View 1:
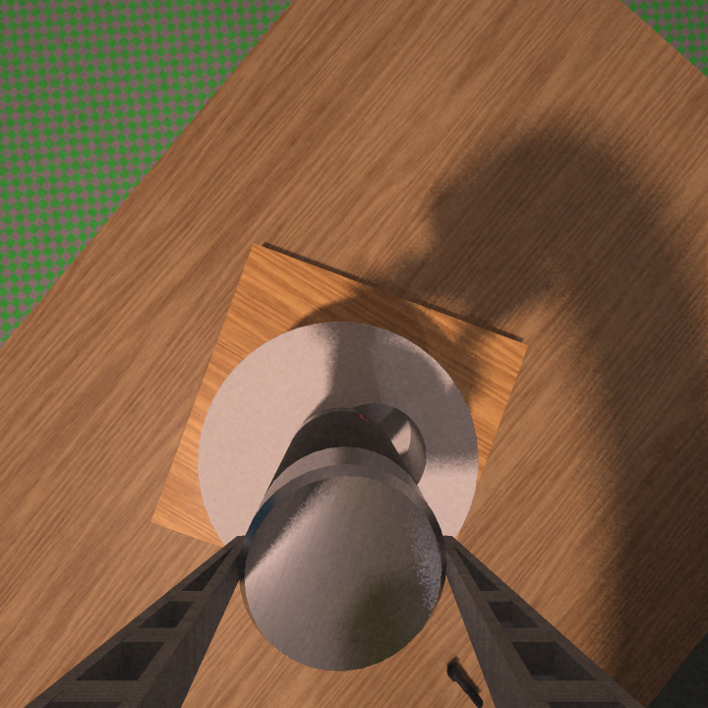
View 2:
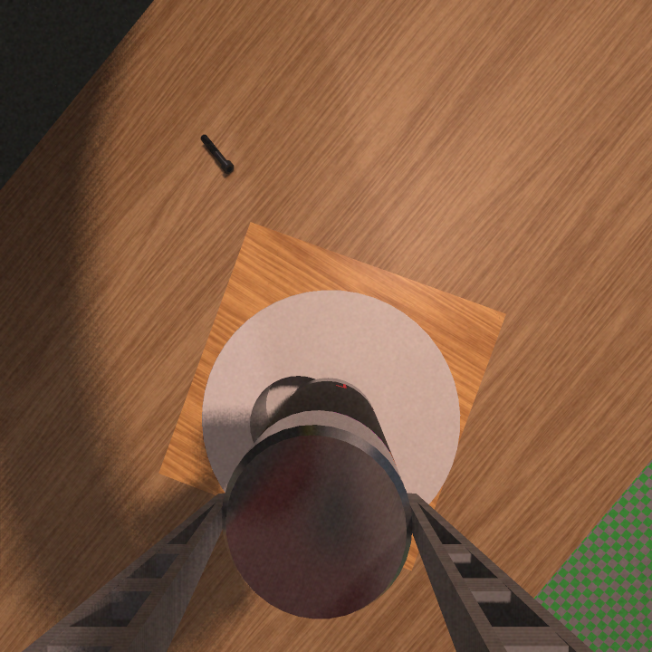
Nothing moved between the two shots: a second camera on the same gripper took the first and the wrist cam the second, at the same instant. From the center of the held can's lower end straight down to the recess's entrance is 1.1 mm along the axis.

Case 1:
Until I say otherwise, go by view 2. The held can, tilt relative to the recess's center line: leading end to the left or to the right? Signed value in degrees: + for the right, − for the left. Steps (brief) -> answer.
Leading end at (328, 424)
50 mm back along its center line: (321, 476)
If it were straight, that would be at (326, 478)
The difference has a component of 5.6 px to the left
At about 2.9 px/mm, that's 5.6 / 2.9 = 1.9 mm
Its tail end leans asin(1.9 / 50) = 2° that way, so its leading end points to the right
So: 2
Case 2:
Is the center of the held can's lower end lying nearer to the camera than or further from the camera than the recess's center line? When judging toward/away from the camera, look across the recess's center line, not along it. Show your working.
View 2: leading end at (328, 424), recess at (298, 424)
View 1: leading end at (340, 457), recess at (373, 456)
Let g be the gap along the axis, d the offset away from view 2's camera, and s the offset to the right in view 2
s ≈ 15.9 mm
In view 2 it looks -4.9 mm out along the axis: 0.36 g + 0.92 d - 0.13 s = -4.9
In view 1 it looks -3.0 mm out along the axis: 0.35 g - 0.85 d - 0.39 s = -3.0
Solving: g = 0.9 mm, d = -3.4 mm
So: nearer
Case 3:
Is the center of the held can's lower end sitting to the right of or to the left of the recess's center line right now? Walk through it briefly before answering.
Leading end at (328, 424), recess at (298, 424)
Gap along the axis ≈ 1.1 mm
Pushed straight in, it lands at (328, 424)
Its miss has a component of 29.6 px to the right
Scale that way ≈ 1.85 px/mm
Offset = 29.6 / 1.85 = 16.0 mm
So: right
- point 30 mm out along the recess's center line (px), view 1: (380, 483)
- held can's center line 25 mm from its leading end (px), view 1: (341, 481)
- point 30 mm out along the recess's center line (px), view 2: (289, 450)
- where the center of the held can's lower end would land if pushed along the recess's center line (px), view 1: (340, 457)
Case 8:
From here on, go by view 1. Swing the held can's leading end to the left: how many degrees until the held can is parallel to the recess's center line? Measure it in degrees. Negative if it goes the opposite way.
-2
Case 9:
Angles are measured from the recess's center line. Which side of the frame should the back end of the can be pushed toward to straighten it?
Left
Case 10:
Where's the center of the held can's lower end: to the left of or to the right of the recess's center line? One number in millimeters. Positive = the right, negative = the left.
-16.3
